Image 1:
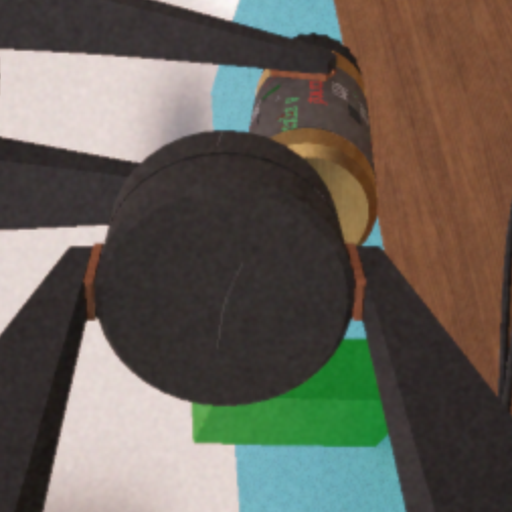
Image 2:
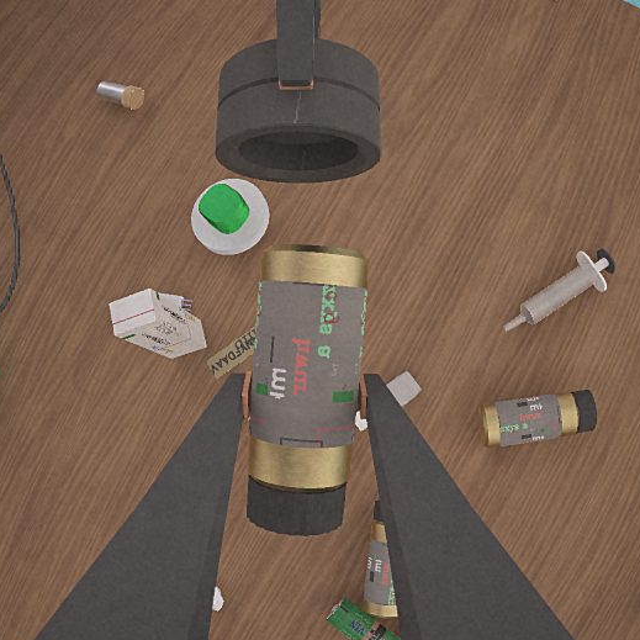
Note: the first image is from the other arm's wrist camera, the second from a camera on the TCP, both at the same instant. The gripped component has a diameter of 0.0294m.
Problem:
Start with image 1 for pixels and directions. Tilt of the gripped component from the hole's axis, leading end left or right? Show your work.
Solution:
Leading end at (306, 213)
50 mm back along its center line: (310, 116)
If it were straight, that would be at (290, 131)
The difference has a component of 20.9 px right
At about 3.94 px/mm, that's 20.9 / 3.94 = 5.3 mm
Its back end leans asin(5.3 / 50) = 6° that way, so its leading end points left
Answer: Left
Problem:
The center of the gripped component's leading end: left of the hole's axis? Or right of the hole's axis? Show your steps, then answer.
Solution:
Leading end at (306, 213), hole at (224, 238)
Gap along the axis ≈ 20.6 mm
Pushed straight in, it lands at (315, 259)
Its miss has a component of 88.6 px right
Scale that way ≈ 5.47 px/mm
Offset = 88.6 / 5.47 = 16.2 mm
Answer: Right
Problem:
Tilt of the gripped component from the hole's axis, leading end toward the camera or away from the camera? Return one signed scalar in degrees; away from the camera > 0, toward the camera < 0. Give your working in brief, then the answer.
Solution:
Leading end at (306, 213)
50 mm back along its center line: (310, 116)
If it were straight, that would be at (290, 131)
The difference has a component of 12.9 px toward the camera
At about 3.73 px/mm, that's 12.9 / 3.73 = 3.5 mm
Its back end leans asin(3.5 / 50) = 4° that way, so its leading end points away from the camera
Answer: 4
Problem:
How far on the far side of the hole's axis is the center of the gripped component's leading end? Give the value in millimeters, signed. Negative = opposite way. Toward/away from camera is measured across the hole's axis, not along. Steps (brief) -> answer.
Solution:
Image 1: leading end at (306, 213), hole at (224, 238)
Image 2: leading end at (316, 250), hole at (298, 158)
Let g be the gap along the axis, d the offset away from image 1's camera, and s the offset to the right in image 1
s ≈ 16.2 mm
In image 1 it looks 5.1 mm out along the axis: 0.44 g - 0.89 d + 0.1 s = 5.1
In image 2 it looks 25.1 mm out along the axis: 0.94 g + 0.02 d + 0.35 s = 25.1
Solving: g = 20.5 mm, d = 6.2 mm
Answer: 6.2
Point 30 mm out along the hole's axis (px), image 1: (224, 175)
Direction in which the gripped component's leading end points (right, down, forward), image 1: [-0.10, 0.47, -0.88]
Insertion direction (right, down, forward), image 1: [0.00, 0.40, -0.92]
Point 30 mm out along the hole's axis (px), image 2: (297, 275)
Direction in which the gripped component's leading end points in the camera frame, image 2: [0.08, -1.00, -0.05]
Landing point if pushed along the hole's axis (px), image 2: (316, 179)
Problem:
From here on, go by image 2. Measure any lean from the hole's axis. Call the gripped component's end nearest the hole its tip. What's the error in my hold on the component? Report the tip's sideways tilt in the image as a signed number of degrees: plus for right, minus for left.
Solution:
4°
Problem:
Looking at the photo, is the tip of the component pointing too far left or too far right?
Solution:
It's pointing too far right.
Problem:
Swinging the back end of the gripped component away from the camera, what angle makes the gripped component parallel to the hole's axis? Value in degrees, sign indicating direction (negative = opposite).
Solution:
-6
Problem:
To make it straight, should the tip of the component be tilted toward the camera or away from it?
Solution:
The tip should be tilted 6° away from the camera.
